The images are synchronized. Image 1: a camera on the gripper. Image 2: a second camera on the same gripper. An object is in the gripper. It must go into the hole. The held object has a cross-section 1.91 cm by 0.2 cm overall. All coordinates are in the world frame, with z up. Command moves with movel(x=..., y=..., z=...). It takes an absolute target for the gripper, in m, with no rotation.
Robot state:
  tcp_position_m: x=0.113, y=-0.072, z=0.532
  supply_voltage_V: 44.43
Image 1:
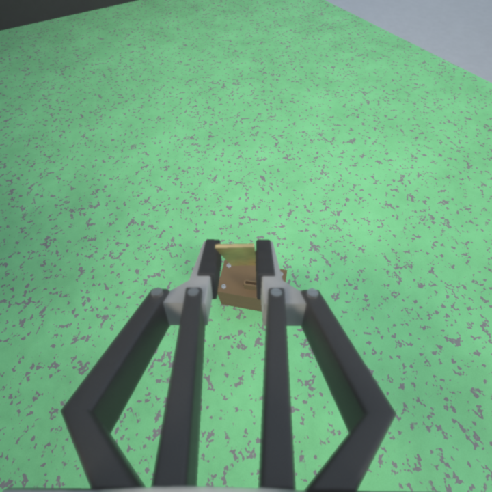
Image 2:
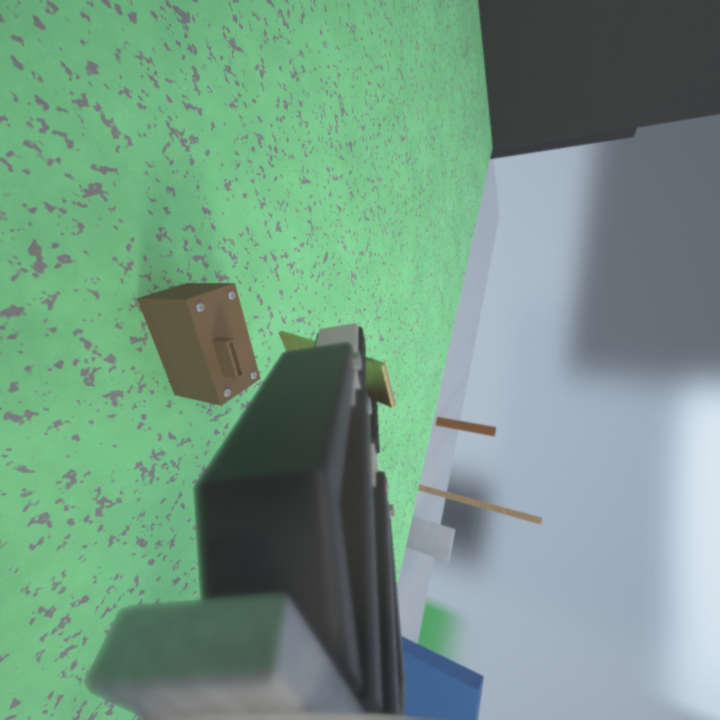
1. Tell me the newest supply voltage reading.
44.43 V
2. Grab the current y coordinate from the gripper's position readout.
-0.072
